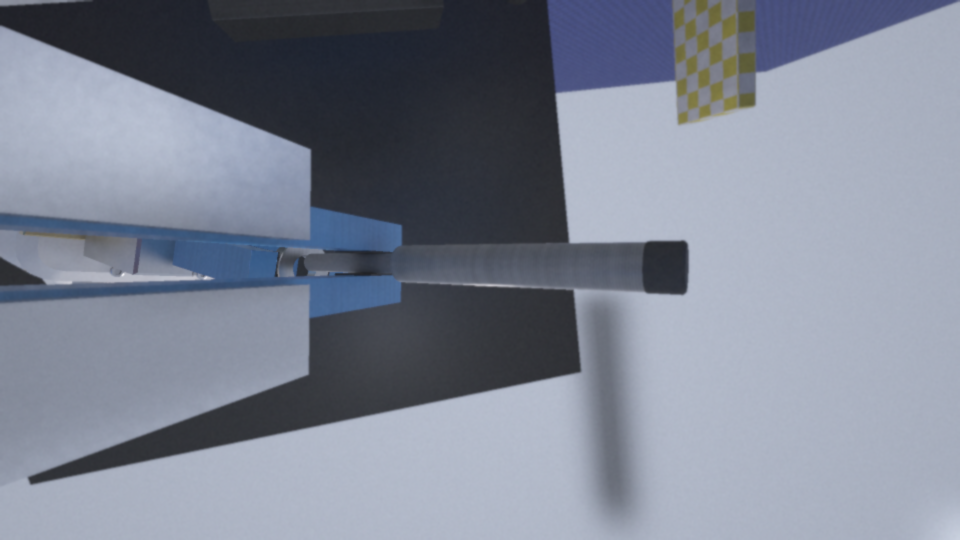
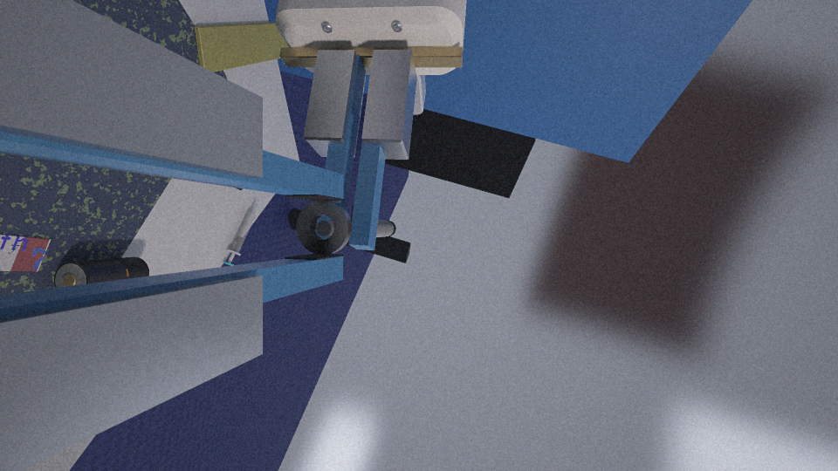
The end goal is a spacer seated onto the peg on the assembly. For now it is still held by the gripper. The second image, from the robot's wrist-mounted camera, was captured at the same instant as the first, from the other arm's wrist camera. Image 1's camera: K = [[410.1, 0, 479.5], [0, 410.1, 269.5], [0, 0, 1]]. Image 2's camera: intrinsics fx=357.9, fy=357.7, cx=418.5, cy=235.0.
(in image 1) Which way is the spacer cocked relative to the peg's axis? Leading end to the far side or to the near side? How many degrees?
0°
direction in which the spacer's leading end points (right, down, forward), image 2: [0.17, -0.02, 0.99]
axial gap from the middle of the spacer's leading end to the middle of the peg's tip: 3 mm
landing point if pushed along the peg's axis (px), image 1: (310, 269)
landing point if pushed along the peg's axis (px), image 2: (329, 227)
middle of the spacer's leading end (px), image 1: (305, 269)
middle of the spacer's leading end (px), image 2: (326, 227)
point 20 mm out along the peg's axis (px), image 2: (299, 228)
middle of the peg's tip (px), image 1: (311, 262)
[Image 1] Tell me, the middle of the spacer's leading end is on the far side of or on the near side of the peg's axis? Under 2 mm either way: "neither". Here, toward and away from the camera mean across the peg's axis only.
neither
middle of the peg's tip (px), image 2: (323, 228)
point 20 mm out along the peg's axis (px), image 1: (276, 261)
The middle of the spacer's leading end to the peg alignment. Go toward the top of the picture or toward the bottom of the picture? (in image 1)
up
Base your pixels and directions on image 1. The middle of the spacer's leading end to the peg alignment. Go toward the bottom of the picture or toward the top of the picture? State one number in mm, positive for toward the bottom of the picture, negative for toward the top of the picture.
-2
